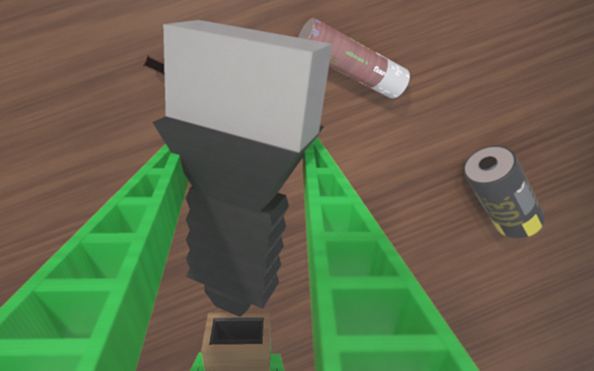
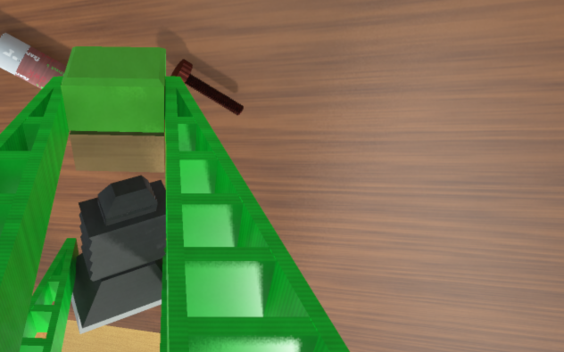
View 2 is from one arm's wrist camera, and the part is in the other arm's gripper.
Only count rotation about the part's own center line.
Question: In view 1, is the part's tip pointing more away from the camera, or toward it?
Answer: Away

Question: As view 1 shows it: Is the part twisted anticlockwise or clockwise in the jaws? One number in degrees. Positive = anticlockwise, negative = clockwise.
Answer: -23
